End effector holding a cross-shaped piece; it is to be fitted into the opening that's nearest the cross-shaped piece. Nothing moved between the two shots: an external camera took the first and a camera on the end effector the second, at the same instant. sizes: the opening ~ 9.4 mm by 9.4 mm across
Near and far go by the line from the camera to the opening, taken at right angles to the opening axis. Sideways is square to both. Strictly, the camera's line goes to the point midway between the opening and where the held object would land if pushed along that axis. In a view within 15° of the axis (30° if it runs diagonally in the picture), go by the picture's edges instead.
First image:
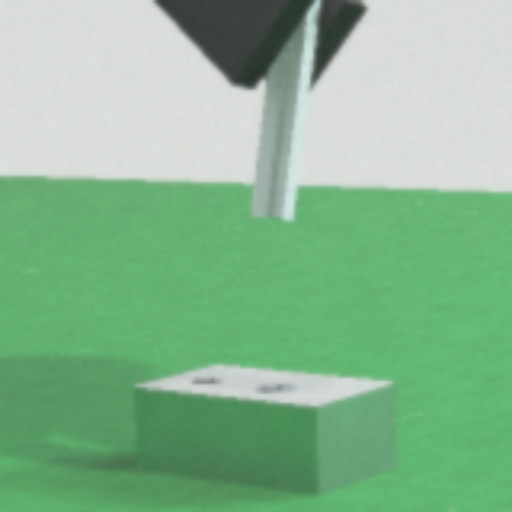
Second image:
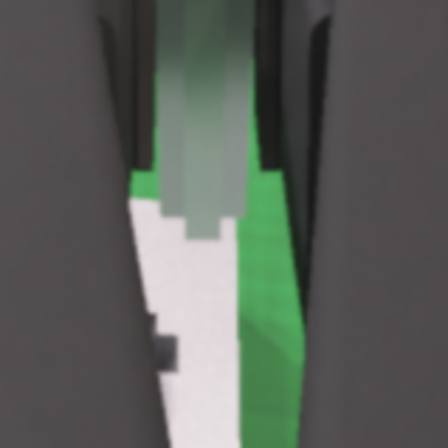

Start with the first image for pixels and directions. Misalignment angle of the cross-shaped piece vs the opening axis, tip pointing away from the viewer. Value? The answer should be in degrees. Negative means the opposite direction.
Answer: -8
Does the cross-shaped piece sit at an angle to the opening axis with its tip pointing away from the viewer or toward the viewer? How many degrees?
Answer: Toward, 8°
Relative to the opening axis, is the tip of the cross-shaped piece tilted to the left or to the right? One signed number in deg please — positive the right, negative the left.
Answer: -9
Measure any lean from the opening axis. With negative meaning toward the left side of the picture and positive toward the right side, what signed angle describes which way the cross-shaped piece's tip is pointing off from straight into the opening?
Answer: -9°
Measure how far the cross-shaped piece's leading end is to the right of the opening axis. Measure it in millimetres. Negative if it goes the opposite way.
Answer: 0.0
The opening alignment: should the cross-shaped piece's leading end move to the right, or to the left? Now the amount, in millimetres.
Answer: 0.0 mm
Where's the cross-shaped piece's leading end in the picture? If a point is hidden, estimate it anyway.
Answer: (271, 217)
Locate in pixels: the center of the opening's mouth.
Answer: (276, 388)
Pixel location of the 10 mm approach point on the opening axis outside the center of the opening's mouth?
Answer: (275, 340)
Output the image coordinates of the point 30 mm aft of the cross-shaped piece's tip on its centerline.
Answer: (290, 63)
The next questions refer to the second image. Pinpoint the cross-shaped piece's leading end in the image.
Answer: (202, 202)
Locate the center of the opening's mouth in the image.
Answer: (136, 350)
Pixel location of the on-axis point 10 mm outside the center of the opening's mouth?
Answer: (154, 311)
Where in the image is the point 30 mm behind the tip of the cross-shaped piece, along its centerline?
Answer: (205, 18)
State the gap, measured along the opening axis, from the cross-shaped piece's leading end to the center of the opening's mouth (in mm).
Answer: 34.6 mm
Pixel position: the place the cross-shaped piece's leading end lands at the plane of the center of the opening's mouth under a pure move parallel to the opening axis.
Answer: (136, 351)
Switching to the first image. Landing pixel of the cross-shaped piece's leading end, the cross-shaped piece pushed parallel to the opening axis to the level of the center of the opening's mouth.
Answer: (276, 388)
